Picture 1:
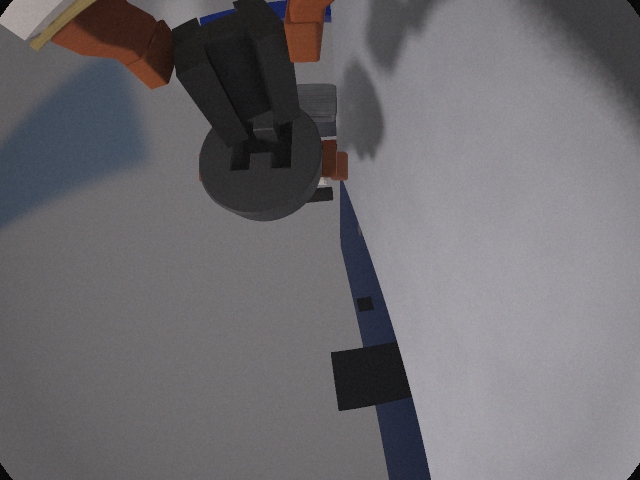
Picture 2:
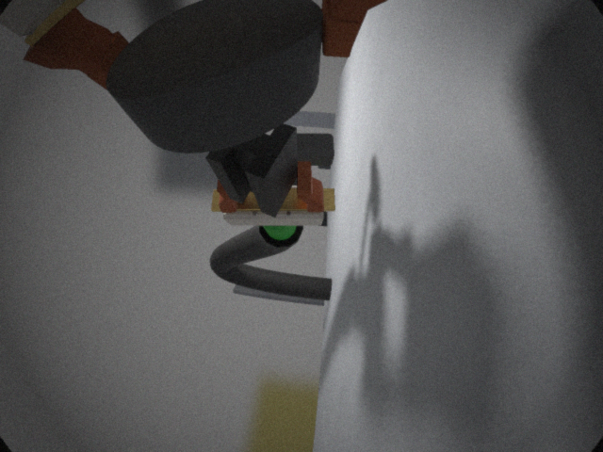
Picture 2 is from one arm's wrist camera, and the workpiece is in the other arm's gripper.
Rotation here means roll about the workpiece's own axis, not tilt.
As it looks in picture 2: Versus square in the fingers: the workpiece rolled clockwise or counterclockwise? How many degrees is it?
24.2° clockwise
